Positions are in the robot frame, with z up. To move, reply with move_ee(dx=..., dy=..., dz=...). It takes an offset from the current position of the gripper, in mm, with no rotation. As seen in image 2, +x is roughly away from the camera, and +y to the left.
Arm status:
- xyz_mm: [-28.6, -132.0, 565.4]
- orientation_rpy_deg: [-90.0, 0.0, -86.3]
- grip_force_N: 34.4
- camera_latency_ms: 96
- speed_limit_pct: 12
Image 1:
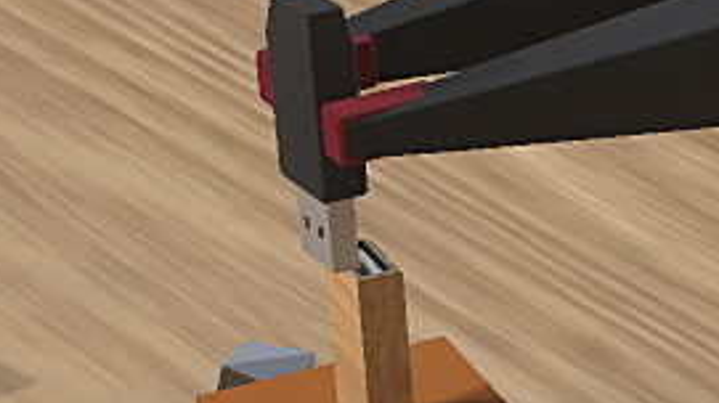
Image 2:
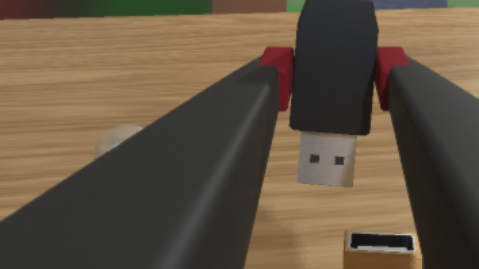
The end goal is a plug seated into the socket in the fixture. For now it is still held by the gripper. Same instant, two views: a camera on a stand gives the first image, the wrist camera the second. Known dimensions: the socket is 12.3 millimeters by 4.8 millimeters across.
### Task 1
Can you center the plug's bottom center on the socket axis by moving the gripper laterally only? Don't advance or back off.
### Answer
move_ee(dx=-9.1, dy=-12.1, dz=0.0)
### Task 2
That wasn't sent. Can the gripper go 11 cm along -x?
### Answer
move_ee(dx=-110.0, dy=0.0, dz=0.0)
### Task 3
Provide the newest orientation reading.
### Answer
[-90.0, 0.0, -86.3]
